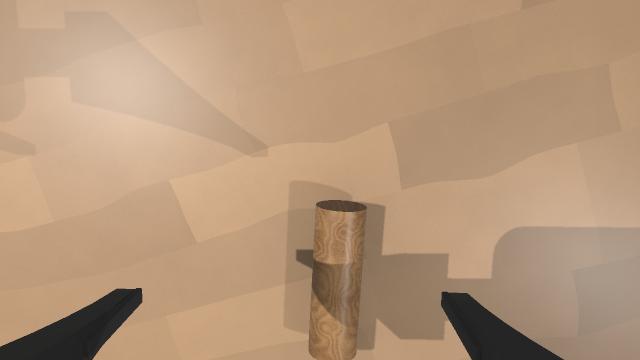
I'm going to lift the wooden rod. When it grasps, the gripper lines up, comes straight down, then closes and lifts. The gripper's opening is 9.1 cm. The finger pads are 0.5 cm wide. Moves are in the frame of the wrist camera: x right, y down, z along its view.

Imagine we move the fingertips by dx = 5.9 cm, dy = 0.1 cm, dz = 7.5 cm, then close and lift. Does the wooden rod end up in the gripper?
No.
